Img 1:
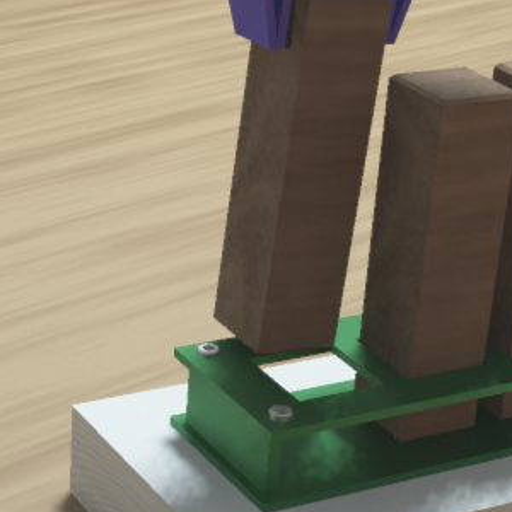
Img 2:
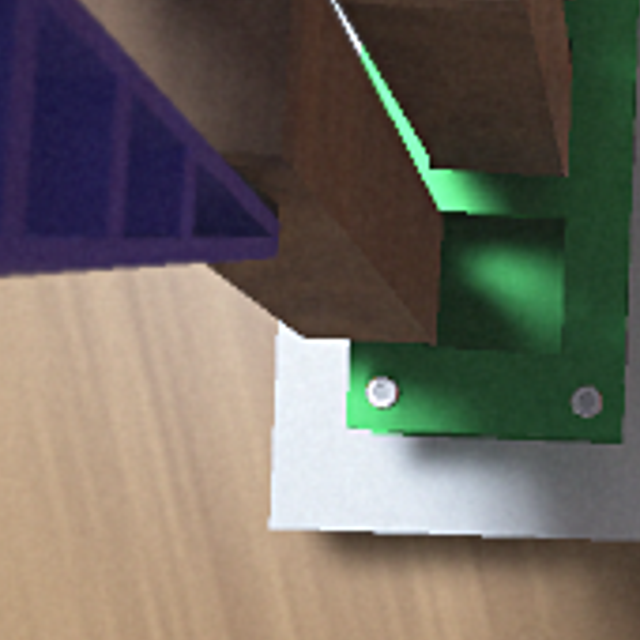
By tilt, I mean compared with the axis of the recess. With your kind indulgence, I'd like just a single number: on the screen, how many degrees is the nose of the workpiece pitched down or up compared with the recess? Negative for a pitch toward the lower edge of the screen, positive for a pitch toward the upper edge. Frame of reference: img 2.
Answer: -4°

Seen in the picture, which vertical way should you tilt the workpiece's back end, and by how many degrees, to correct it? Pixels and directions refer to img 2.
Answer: Down, 4°

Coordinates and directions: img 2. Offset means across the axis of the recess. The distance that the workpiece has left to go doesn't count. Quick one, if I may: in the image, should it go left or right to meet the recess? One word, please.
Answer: right

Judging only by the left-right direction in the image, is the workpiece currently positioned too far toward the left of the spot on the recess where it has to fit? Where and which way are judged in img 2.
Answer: Yes
